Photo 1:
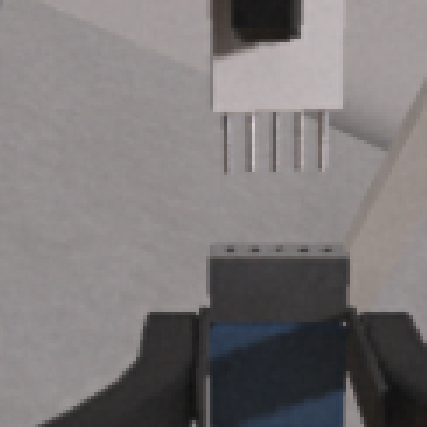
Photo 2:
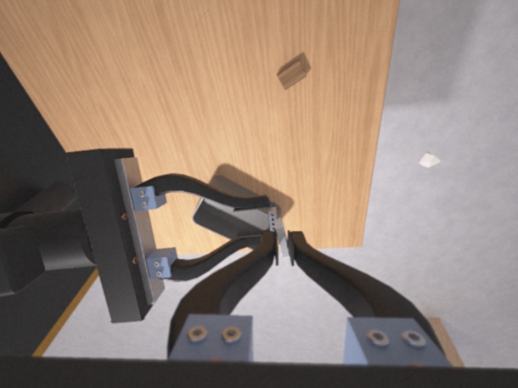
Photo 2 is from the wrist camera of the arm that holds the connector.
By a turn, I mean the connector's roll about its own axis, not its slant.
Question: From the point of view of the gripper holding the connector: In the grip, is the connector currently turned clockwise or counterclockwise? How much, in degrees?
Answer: Counterclockwise, 13°
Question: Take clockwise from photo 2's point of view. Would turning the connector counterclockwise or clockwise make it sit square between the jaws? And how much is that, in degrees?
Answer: Clockwise, 13°
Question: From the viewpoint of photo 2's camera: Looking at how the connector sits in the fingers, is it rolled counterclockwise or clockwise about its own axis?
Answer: Counterclockwise
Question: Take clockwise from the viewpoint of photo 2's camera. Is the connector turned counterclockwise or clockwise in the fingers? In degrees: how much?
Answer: Counterclockwise, 13°
